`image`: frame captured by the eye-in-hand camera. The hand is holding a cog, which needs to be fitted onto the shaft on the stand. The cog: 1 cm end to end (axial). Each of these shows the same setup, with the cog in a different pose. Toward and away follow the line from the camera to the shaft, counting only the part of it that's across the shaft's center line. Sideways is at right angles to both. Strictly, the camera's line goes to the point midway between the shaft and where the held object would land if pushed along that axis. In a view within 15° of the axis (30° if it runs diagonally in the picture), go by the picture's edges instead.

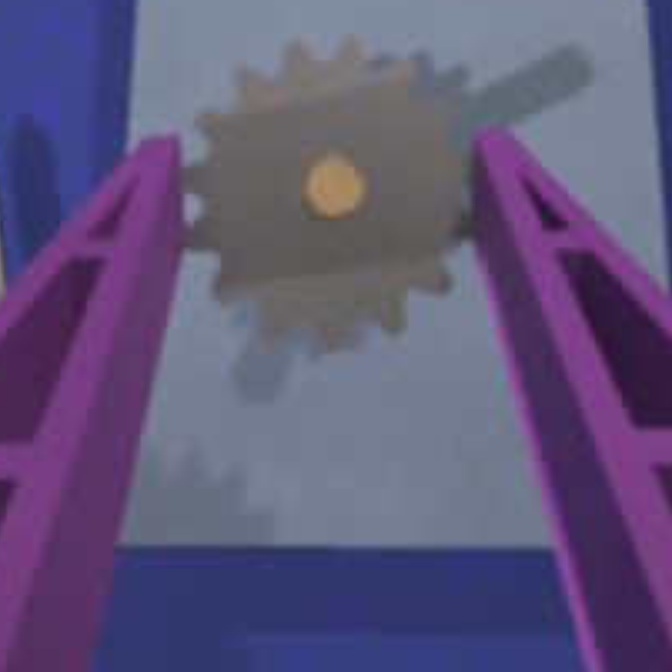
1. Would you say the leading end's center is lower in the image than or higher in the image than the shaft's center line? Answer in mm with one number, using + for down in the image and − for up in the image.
1.7
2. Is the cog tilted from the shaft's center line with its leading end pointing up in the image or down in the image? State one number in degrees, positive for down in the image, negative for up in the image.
4
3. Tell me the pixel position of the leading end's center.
[328, 192]
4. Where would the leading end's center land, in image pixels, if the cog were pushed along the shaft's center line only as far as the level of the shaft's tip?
[327, 197]

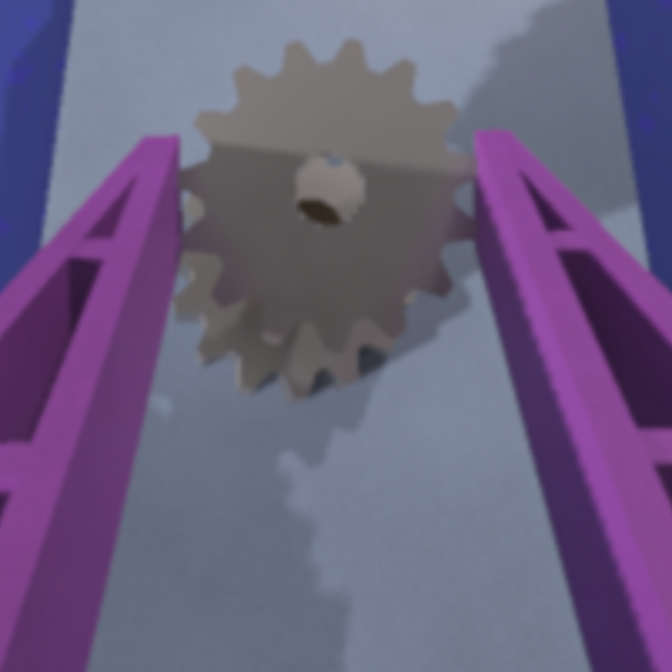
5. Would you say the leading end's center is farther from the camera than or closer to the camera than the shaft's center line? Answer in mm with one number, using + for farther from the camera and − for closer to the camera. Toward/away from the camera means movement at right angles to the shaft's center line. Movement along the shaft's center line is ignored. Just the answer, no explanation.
4.4
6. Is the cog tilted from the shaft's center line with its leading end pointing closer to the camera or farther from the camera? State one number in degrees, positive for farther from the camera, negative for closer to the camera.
16
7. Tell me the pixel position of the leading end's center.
[328, 190]
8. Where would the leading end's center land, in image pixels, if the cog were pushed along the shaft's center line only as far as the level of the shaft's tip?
[323, 200]

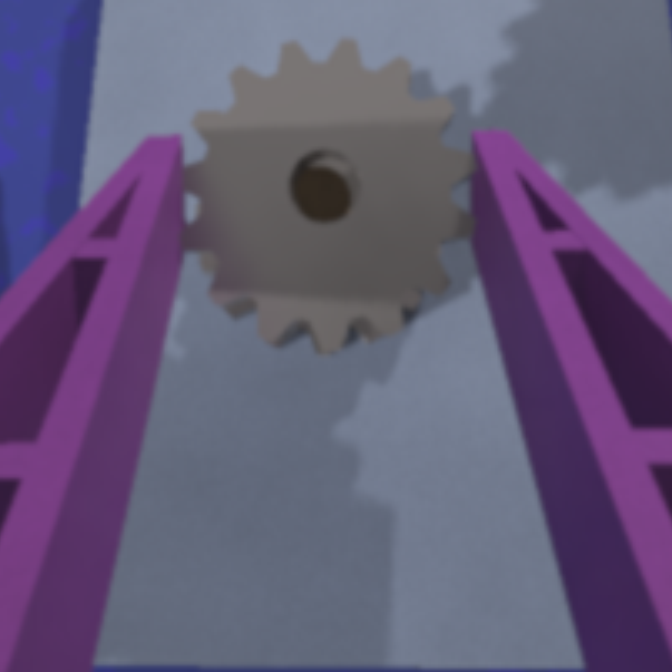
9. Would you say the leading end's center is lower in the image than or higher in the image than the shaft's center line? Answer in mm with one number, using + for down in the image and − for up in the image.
-0.3
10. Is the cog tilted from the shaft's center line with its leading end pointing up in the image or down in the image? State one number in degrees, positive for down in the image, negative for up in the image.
-4
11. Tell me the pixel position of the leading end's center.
[329, 193]
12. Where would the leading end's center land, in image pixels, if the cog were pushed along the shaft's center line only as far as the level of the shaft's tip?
[329, 195]

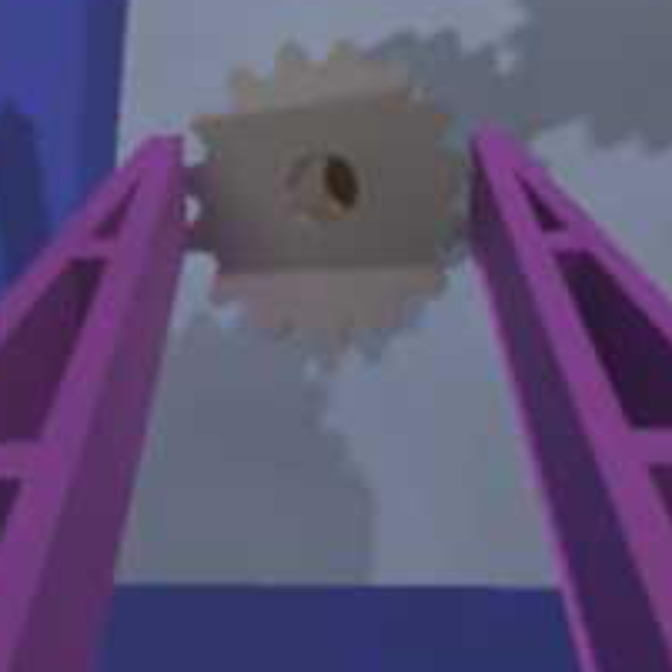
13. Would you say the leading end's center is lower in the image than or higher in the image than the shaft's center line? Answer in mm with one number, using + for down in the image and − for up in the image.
2.0
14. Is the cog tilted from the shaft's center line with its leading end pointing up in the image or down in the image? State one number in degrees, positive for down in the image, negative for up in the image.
0
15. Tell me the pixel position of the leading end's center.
[330, 190]
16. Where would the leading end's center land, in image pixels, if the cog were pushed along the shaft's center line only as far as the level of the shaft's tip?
[330, 191]

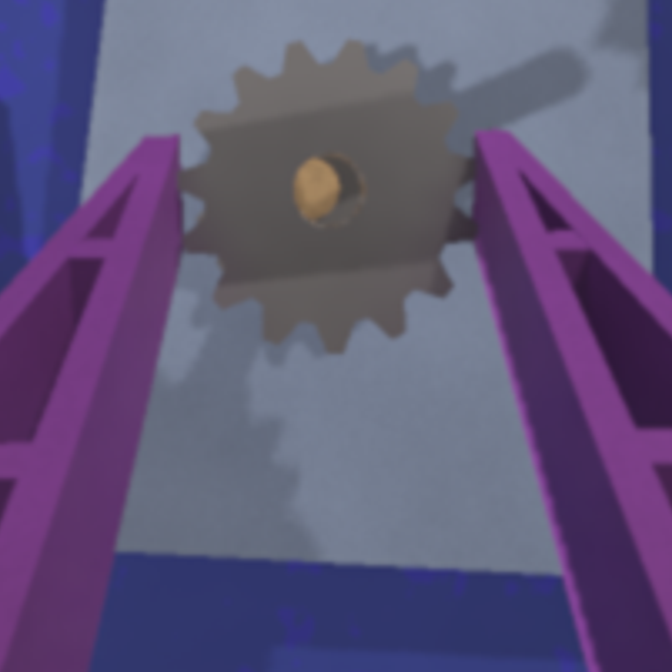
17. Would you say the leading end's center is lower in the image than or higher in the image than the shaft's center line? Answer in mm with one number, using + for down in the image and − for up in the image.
0.0
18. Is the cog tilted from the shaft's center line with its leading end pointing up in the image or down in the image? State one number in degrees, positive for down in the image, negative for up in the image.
0
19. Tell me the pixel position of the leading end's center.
[327, 189]
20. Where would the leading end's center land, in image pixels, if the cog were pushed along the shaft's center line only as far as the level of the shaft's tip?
[323, 188]

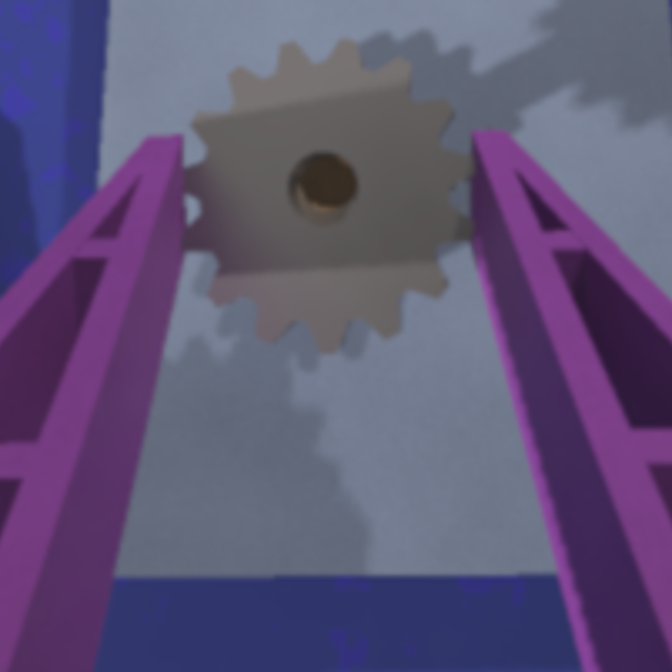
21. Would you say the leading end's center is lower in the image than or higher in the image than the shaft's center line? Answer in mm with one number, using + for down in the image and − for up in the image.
2.3
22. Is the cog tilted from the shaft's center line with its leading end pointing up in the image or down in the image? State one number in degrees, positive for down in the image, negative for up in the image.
0
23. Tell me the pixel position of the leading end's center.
[330, 190]
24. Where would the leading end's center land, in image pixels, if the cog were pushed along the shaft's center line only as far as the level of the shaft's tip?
[330, 192]

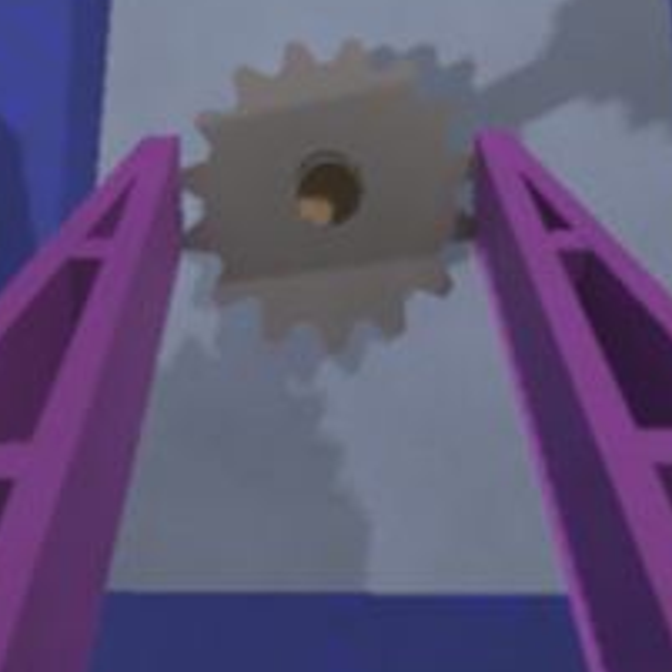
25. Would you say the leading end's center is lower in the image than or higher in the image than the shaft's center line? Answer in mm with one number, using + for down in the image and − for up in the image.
0.0
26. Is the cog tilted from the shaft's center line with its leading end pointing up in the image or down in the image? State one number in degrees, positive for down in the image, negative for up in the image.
0
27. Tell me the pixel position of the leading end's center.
[328, 190]
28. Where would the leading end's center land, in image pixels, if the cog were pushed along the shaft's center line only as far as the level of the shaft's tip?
[328, 192]

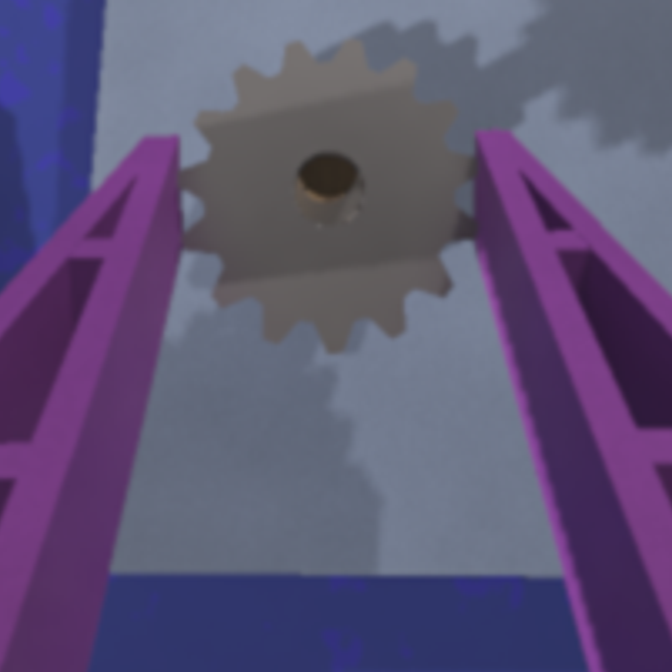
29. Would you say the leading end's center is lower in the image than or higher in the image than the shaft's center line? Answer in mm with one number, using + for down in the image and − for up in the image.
3.6
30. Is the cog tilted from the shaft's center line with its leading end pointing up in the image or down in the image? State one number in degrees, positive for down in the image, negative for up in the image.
0
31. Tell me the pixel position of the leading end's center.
[328, 190]
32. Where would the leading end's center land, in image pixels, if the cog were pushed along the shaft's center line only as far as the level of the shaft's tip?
[328, 191]
